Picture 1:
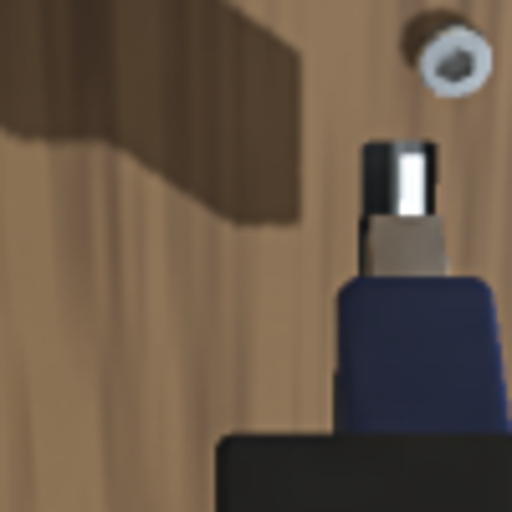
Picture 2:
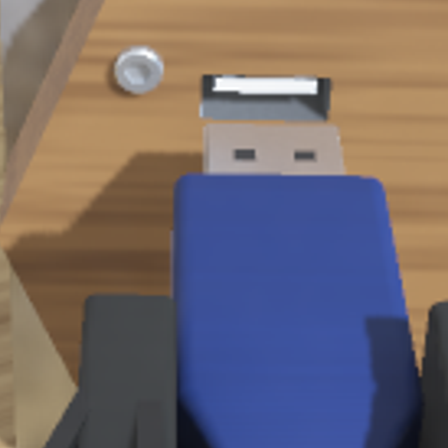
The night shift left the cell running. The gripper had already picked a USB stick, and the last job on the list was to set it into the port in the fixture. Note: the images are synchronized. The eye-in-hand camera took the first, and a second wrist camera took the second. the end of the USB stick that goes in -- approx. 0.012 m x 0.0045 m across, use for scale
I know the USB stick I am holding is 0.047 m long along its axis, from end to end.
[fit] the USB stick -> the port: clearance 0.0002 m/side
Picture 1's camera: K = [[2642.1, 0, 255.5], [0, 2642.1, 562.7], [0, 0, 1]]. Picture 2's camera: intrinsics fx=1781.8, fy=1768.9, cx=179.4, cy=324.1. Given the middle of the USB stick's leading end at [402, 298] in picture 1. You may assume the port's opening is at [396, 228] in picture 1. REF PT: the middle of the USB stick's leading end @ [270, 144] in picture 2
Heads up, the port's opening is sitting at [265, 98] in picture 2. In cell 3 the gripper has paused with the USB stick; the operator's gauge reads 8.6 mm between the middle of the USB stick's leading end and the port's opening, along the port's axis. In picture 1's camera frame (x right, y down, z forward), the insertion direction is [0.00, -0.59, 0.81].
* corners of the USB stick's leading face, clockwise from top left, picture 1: [367, 212], [442, 212], [434, 381], [362, 381]
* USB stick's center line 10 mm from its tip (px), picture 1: [408, 386]
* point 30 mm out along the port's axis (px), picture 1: [420, 494]
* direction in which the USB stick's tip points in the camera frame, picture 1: [0.00, -0.59, 0.81]
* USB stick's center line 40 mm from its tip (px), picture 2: [296, 422]
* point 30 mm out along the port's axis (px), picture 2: [279, 276]
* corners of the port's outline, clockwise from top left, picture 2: [201, 74], [332, 77], [328, 121], [199, 119]
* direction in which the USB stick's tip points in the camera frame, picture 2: [-0.01, -0.59, 0.81]
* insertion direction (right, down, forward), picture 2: [0.00, -0.59, 0.81]
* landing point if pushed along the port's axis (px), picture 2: [266, 98]
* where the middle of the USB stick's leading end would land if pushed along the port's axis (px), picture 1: [395, 230]
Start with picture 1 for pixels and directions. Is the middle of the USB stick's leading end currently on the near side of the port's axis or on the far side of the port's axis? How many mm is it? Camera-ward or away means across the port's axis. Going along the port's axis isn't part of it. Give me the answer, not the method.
far side, 0.1 mm
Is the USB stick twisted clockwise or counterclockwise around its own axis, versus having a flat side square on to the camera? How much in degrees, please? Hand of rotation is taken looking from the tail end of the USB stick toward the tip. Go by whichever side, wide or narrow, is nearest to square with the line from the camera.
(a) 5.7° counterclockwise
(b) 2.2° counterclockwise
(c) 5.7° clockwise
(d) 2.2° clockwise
c
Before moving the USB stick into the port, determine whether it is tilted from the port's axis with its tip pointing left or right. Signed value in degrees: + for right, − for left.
0.3
